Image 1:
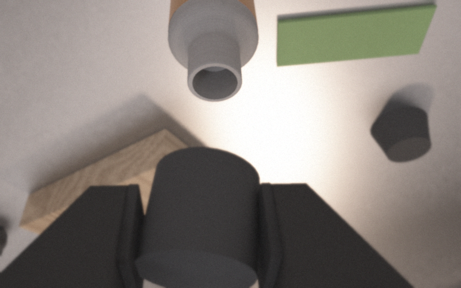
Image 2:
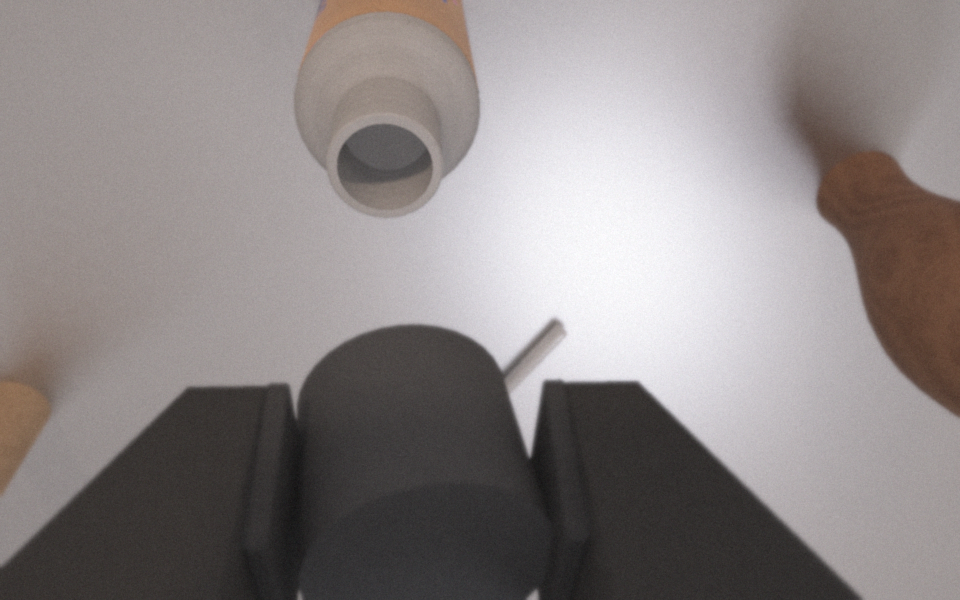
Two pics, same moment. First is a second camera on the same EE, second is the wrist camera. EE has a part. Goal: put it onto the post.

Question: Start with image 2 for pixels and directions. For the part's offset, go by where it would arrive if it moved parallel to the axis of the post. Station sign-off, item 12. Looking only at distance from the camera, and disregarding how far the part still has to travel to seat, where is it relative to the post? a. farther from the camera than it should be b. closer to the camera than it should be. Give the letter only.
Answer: a
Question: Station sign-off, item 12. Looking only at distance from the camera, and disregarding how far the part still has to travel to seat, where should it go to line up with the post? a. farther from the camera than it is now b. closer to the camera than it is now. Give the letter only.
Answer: b
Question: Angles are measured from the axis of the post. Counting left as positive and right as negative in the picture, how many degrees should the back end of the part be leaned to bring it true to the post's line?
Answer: 7°
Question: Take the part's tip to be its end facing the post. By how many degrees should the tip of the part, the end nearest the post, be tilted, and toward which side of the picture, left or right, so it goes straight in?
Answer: 7° to the right
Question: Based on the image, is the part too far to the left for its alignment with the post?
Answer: No
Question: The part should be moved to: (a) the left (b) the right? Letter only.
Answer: a
